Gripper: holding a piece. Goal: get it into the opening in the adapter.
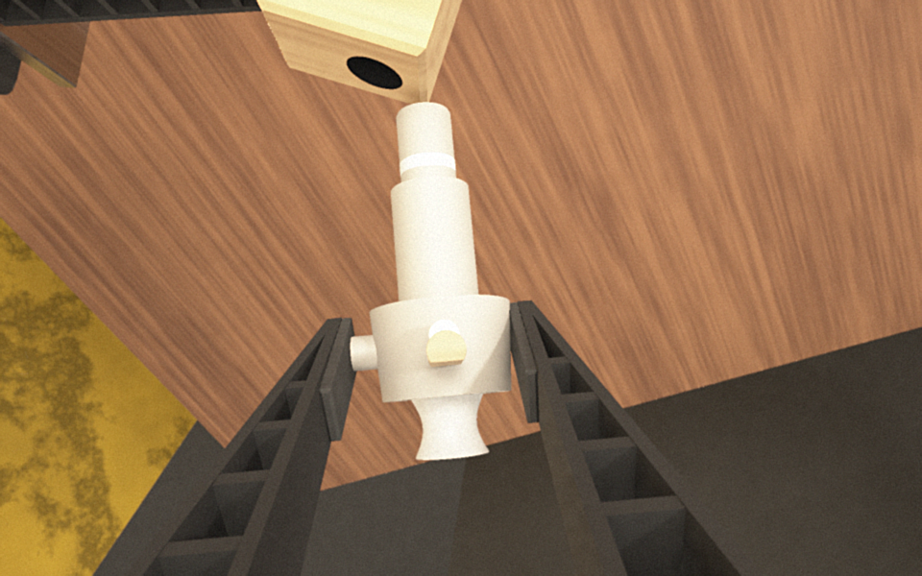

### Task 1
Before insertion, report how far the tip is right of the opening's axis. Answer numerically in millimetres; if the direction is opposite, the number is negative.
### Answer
11

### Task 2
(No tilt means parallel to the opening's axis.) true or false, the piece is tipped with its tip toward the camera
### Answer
false

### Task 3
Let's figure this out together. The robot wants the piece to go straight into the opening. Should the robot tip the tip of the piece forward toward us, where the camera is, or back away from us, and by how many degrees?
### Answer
Forward toward us, 7 degrees.

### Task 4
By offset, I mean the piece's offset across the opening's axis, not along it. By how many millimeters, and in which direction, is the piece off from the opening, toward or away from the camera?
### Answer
4 mm away from the camera
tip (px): (423, 114)
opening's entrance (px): (374, 73)
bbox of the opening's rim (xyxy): [346, 56, 402, 89]
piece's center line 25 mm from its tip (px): (434, 241)
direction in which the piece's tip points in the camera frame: [-0.09, -0.98, 0.16]
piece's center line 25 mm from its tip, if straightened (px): (383, 237)
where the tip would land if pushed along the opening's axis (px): (427, 102)
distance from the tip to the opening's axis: 11 mm
